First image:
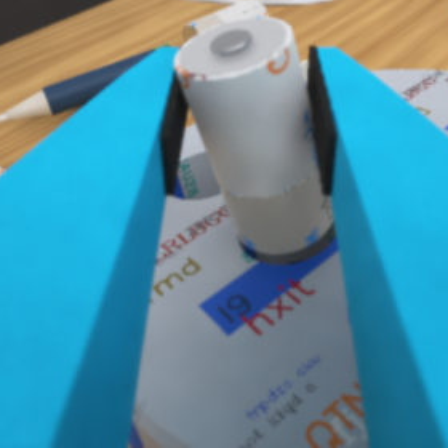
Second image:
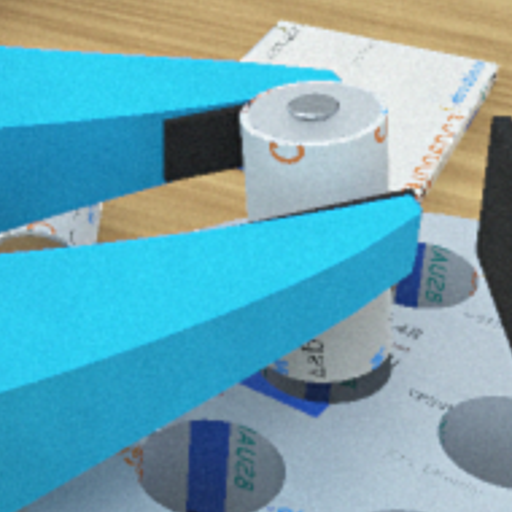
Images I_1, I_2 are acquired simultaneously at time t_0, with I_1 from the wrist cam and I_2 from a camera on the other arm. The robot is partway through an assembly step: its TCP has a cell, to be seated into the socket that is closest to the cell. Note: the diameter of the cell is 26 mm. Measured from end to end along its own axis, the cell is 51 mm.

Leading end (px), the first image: (284, 214)
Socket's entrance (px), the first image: (287, 227)
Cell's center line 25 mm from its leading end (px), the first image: (260, 137)
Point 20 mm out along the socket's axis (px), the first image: (273, 162)
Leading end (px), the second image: (324, 343)
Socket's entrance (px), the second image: (323, 361)
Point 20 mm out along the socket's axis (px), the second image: (332, 275)
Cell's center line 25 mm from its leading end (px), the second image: (319, 232)
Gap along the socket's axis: 4.3 mm
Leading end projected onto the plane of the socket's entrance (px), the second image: (322, 361)
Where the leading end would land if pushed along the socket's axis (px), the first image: (287, 227)
